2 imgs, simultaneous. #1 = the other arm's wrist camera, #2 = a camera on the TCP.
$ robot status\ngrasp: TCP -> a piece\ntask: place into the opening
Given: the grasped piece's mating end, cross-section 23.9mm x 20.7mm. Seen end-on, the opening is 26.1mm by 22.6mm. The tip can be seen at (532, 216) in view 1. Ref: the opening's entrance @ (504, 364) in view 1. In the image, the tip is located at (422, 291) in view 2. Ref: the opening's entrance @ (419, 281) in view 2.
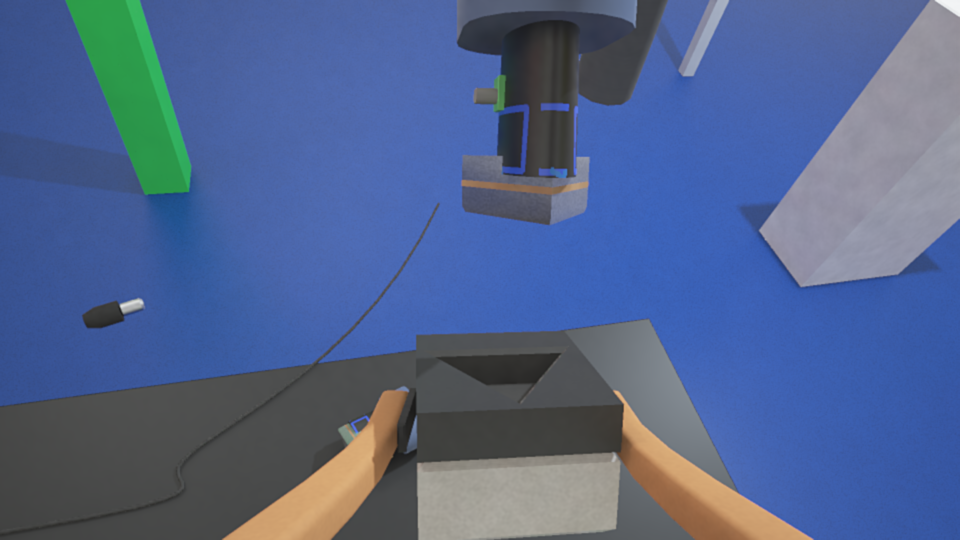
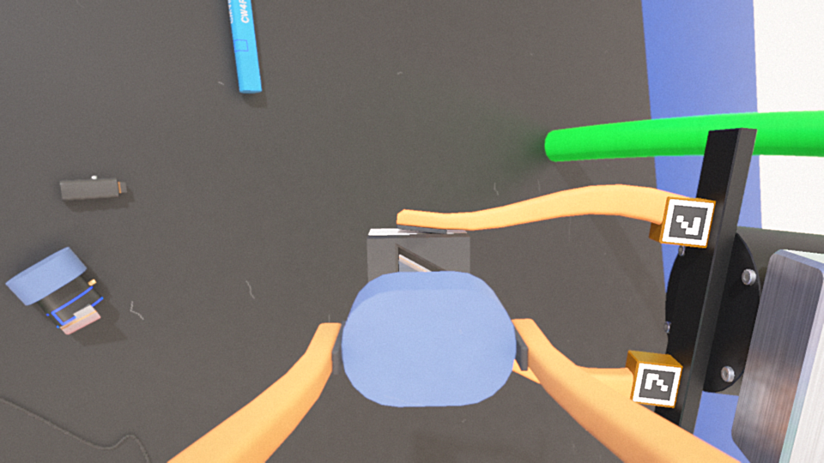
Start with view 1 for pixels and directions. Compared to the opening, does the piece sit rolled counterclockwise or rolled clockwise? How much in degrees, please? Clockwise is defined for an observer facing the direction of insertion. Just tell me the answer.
0°

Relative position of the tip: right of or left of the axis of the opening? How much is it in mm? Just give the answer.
4.5 mm right

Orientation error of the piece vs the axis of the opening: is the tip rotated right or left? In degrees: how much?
0°

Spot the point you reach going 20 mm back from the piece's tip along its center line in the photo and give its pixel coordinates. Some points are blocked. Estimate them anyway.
(536, 98)

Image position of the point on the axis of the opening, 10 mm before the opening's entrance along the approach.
(505, 312)

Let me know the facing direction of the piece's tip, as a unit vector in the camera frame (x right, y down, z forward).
[-0.02, 0.98, 0.20]

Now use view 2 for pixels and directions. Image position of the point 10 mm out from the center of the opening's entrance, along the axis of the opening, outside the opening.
(419, 289)

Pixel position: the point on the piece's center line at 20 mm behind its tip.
(424, 311)

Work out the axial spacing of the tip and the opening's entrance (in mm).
27.8

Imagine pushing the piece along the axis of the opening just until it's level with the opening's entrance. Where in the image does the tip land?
(419, 269)

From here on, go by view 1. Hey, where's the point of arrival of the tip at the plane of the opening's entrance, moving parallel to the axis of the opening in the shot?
(528, 364)

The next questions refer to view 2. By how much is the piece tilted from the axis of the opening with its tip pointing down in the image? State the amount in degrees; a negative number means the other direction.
0

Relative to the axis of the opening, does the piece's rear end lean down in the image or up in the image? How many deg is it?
0°
